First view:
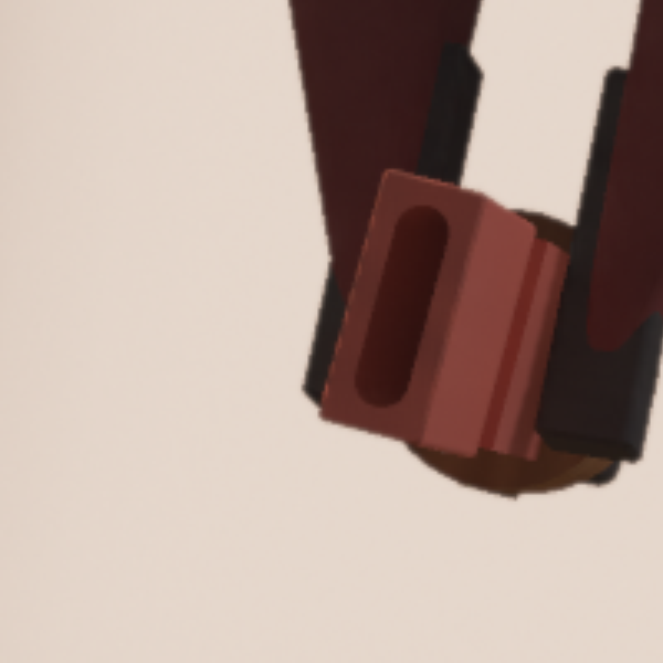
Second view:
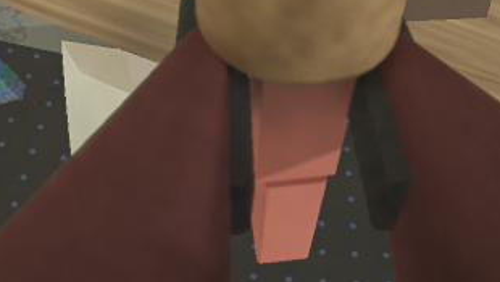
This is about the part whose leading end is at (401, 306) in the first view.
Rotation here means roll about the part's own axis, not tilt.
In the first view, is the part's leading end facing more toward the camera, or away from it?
toward
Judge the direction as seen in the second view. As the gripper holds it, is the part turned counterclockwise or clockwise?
counterclockwise
